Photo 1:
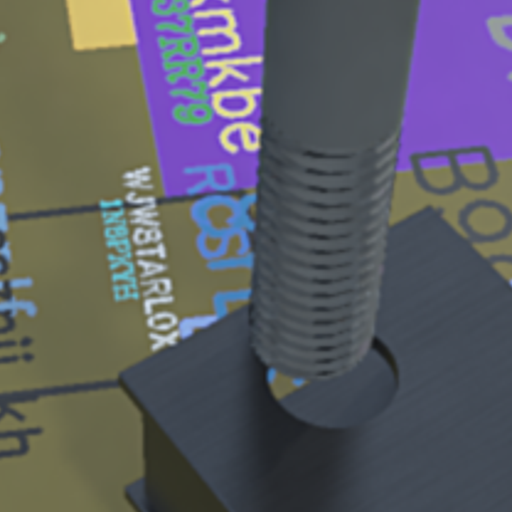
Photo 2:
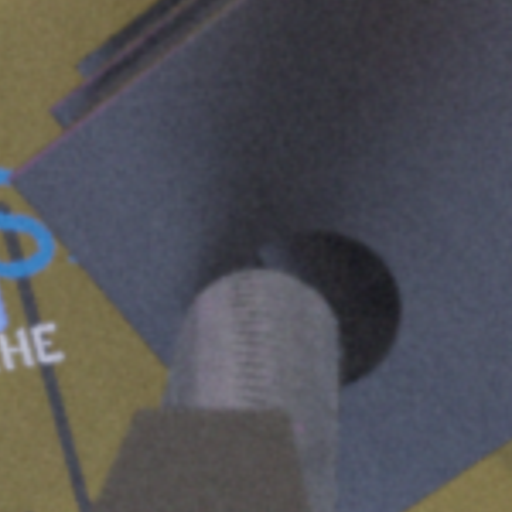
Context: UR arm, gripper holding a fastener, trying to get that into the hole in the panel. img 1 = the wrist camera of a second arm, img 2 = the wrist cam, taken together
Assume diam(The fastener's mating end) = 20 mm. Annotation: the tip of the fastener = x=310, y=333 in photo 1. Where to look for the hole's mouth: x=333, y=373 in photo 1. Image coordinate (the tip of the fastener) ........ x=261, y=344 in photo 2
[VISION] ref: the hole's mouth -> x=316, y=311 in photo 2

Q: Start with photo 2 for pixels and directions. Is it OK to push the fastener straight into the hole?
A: No. Move the fastener 6.2 mm right and 4.5 mm toward the camera. Then push it straight in.
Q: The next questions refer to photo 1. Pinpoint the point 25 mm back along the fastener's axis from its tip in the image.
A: x=320, y=228
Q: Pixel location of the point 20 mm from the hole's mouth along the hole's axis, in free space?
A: x=343, y=292
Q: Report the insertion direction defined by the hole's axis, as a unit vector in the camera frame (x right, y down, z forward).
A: [0.00, 0.60, 0.80]
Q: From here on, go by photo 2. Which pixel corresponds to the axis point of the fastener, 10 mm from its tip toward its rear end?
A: x=256, y=374
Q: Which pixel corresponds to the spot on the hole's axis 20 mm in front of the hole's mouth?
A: x=312, y=371
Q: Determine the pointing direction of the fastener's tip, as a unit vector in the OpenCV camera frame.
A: [0.06, -0.35, 0.94]
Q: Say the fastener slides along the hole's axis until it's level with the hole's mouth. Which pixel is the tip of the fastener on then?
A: x=261, y=341
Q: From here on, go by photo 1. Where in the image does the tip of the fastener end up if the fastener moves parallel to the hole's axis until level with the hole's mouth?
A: x=309, y=338
